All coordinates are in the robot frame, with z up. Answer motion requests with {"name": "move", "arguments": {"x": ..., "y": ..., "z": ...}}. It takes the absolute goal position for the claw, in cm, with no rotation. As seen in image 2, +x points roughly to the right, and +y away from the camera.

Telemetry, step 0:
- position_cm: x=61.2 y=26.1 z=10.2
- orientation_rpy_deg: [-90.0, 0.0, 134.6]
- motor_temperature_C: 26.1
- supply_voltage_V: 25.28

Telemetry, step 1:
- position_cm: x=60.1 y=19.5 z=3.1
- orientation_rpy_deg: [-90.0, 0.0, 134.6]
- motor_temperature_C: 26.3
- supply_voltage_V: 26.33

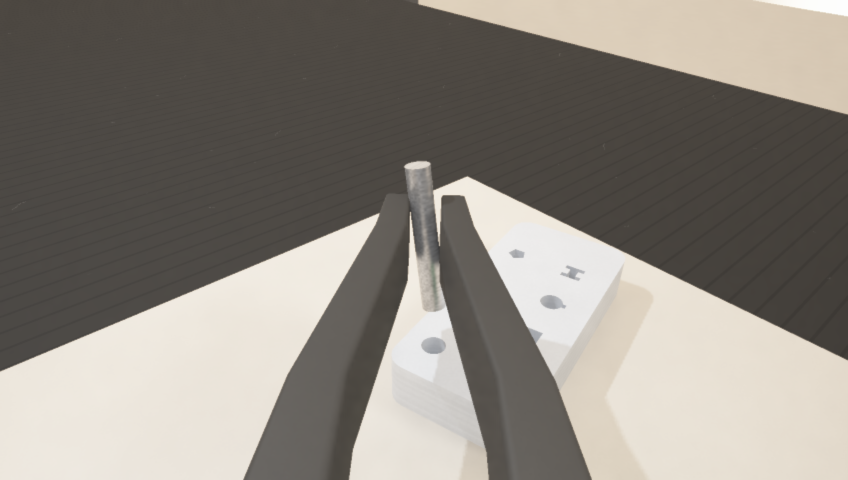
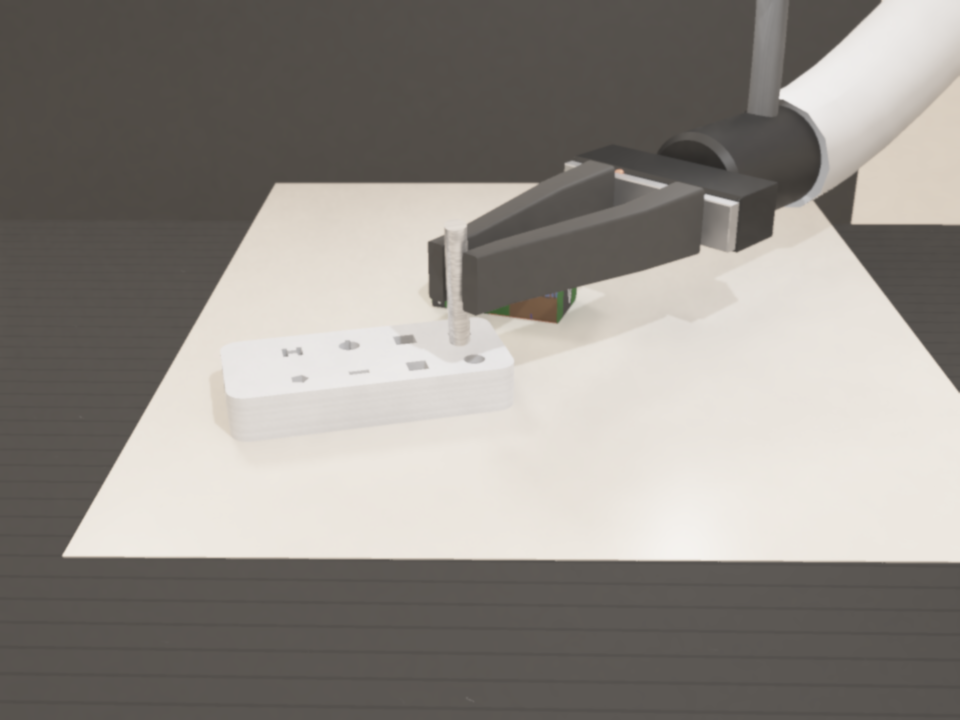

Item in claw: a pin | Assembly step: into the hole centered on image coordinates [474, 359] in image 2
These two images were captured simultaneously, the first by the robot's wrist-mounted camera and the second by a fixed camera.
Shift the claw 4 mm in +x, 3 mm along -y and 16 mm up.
{"name": "move", "arguments": {"x": 60.5, "y": 19.2, "z": 4.7}}
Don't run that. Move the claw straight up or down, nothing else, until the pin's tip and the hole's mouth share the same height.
{"name": "move", "arguments": {"x": 60.1, "y": 19.5, "z": 2.0}}
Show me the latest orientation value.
[-90.0, 0.0, 134.6]
